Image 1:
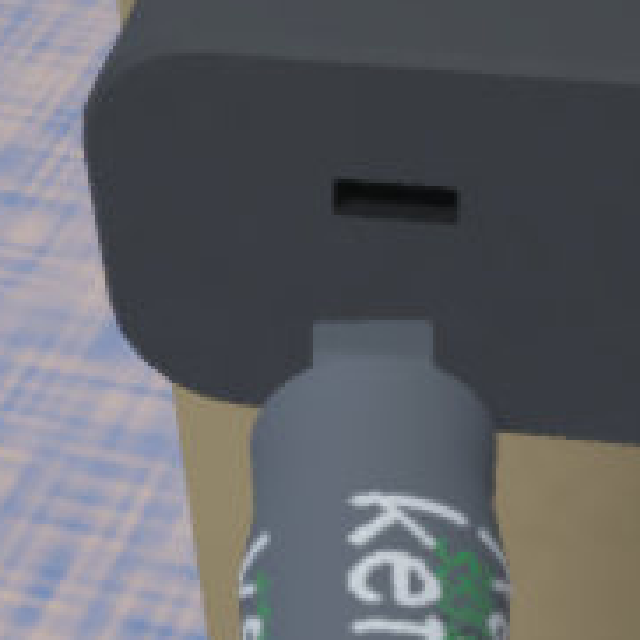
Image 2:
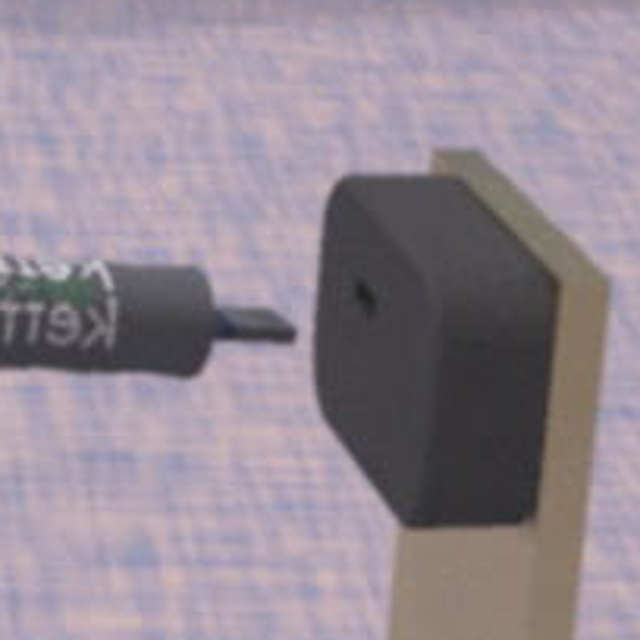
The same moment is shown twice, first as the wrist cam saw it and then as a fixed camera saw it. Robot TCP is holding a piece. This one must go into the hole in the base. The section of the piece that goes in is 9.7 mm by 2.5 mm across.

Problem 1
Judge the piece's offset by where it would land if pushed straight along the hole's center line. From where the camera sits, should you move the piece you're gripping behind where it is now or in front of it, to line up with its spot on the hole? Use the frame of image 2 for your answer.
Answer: In front
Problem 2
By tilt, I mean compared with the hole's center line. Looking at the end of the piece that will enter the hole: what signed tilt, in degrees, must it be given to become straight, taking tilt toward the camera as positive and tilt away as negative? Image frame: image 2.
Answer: 12°
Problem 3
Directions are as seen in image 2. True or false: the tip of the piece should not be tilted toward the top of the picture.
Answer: False
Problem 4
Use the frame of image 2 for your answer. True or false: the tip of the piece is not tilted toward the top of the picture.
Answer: True
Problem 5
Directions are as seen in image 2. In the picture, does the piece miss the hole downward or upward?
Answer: It misses downward in the picture.
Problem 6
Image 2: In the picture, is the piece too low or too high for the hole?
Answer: It's too low in the picture.
